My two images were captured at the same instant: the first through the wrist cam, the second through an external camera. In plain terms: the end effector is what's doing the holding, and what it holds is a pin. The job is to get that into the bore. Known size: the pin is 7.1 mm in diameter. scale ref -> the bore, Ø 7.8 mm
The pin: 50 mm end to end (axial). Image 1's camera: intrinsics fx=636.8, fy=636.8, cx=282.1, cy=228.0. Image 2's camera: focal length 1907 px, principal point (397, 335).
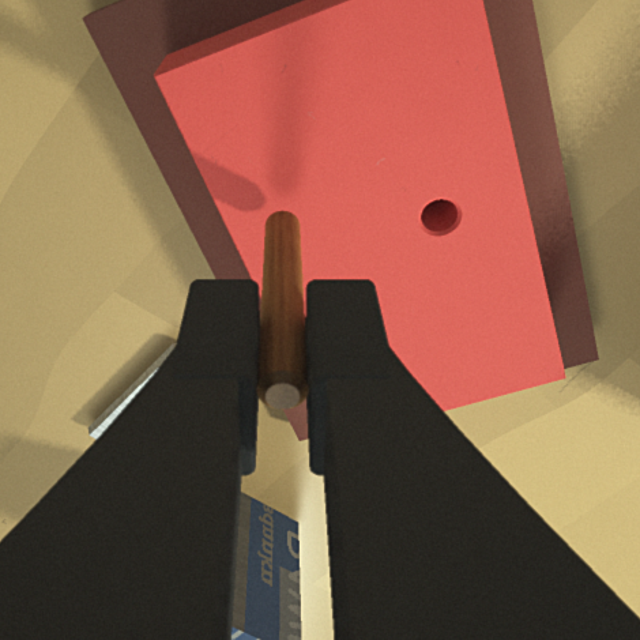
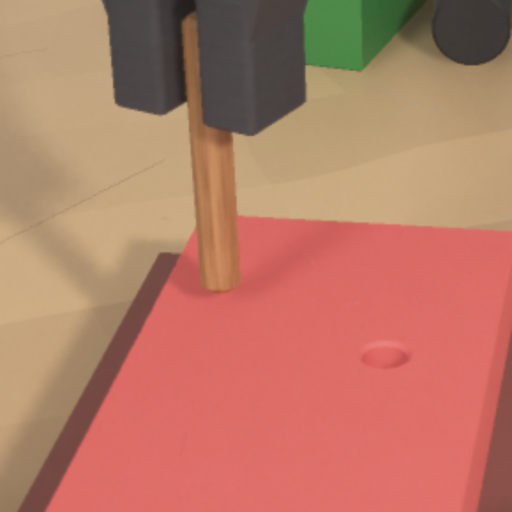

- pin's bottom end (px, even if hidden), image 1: (282, 223)
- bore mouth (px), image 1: (440, 217)
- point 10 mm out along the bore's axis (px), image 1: (451, 240)
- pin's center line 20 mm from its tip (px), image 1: (282, 276)
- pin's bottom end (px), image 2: (221, 287)
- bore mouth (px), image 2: (384, 354)
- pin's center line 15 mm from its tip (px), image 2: (215, 209)
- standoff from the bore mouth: 4.1 mm
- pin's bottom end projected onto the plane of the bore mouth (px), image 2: (222, 307)
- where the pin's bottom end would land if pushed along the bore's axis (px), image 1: (282, 214)
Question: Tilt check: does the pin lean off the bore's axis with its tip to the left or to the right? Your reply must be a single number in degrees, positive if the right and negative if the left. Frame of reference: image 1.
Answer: 0
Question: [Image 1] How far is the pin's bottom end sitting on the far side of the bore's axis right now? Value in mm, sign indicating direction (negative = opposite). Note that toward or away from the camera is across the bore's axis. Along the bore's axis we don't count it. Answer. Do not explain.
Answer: -9.2
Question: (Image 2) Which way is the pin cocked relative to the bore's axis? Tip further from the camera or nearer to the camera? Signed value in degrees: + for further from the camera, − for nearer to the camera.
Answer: 0
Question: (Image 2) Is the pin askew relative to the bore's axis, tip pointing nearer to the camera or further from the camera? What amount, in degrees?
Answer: 0°
